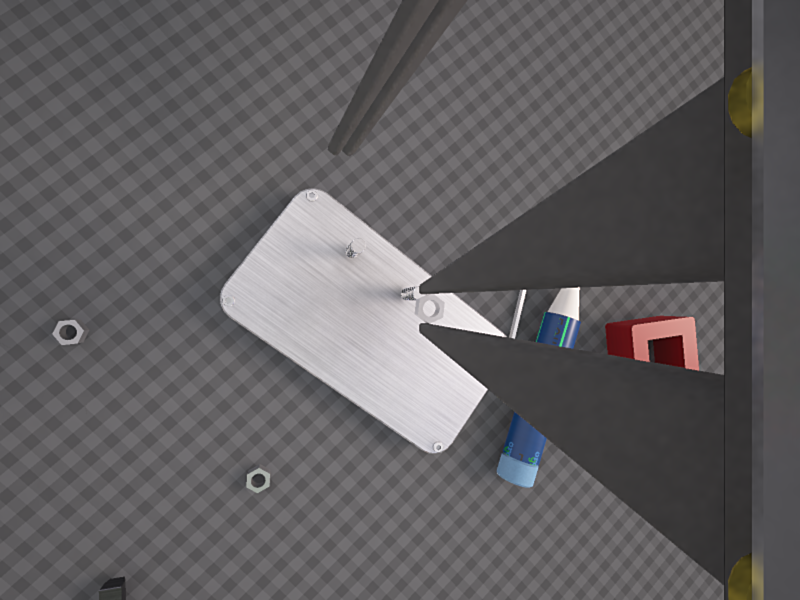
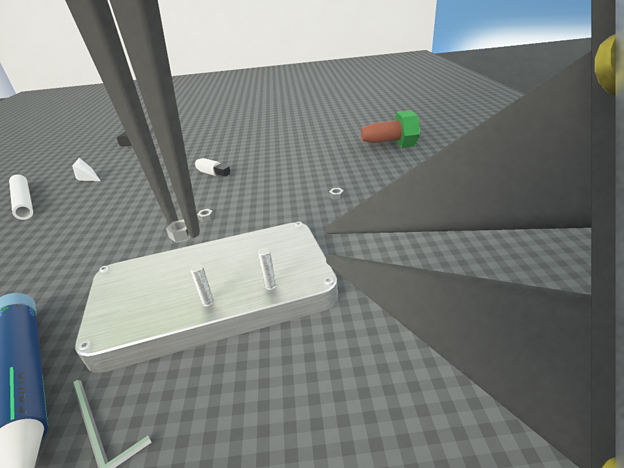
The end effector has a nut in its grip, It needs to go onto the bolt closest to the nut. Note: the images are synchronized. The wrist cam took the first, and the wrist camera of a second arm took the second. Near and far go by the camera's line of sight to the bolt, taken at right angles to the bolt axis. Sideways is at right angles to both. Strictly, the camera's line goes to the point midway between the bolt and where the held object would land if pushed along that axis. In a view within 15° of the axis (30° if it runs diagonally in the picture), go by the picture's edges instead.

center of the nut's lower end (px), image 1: [427, 308]
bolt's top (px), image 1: [420, 293]
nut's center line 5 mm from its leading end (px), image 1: [431, 308]
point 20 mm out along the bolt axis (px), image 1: [435, 292]
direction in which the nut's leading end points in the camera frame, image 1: [-0.23, 0.00, 0.97]
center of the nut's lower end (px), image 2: [182, 235]
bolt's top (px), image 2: [196, 267]
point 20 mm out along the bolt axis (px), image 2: [184, 230]
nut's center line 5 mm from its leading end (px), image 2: [179, 226]
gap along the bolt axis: 14.7 mm
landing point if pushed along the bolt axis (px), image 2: [190, 261]
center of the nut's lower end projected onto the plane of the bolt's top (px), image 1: [416, 307]
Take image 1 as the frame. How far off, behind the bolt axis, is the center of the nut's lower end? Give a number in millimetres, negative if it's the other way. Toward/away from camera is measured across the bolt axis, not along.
-1.4
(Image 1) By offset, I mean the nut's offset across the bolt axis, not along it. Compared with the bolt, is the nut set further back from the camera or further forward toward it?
Further forward
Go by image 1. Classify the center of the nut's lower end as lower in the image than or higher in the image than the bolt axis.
lower
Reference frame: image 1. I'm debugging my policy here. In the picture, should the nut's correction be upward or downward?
Upward
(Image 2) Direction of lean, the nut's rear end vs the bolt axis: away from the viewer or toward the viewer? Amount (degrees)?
0.1 degrees toward
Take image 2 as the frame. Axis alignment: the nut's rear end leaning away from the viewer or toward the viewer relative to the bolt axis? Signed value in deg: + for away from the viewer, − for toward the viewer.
-0.1
